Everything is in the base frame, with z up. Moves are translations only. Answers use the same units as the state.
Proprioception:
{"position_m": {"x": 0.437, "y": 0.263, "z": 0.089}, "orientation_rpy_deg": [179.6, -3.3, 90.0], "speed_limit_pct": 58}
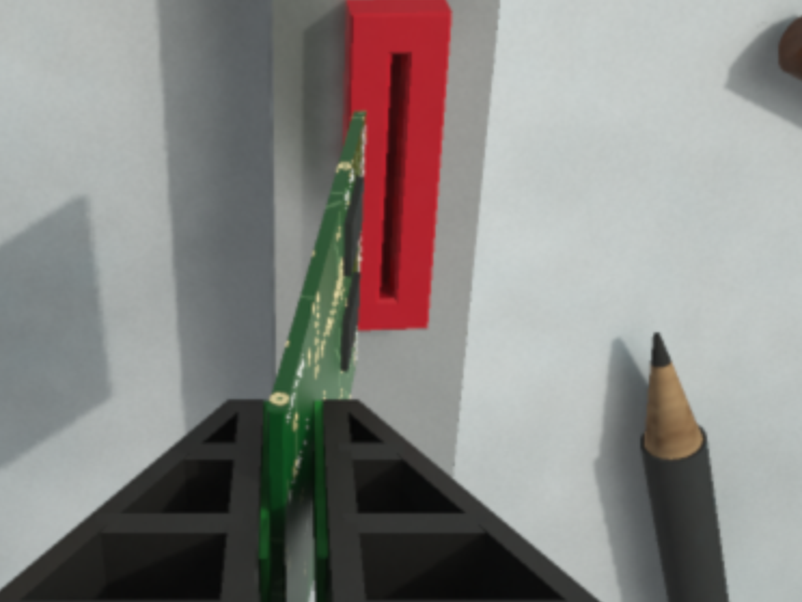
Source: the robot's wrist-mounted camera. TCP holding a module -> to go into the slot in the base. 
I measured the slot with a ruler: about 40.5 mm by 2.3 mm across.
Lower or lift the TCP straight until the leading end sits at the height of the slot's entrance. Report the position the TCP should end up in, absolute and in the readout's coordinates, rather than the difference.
{"x": 0.437, "y": 0.263, "z": 0.071}
